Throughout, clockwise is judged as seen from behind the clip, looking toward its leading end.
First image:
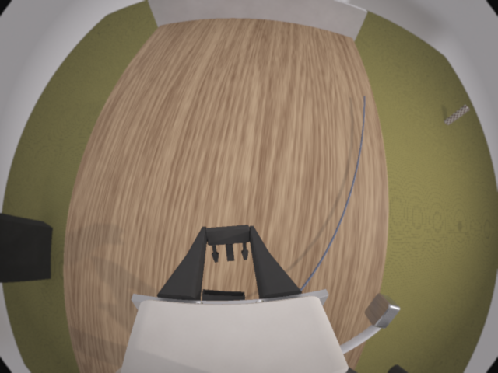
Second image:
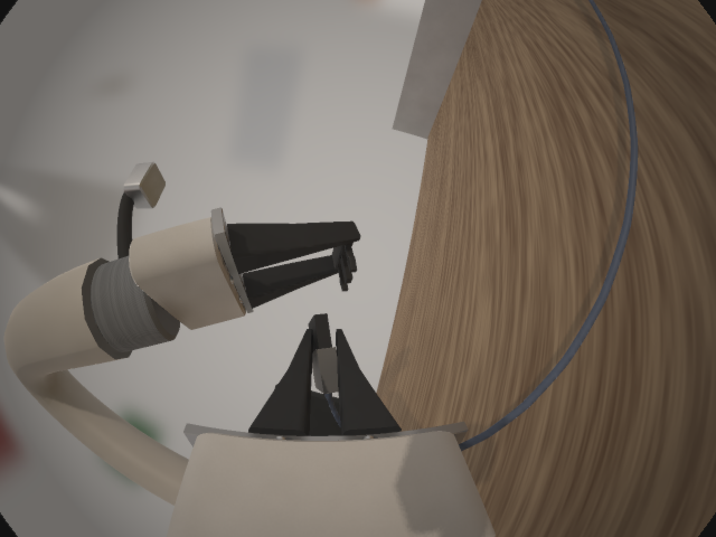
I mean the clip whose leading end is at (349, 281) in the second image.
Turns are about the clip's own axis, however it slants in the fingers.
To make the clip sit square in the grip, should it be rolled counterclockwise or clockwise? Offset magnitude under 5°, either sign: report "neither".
neither
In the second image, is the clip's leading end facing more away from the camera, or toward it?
Toward
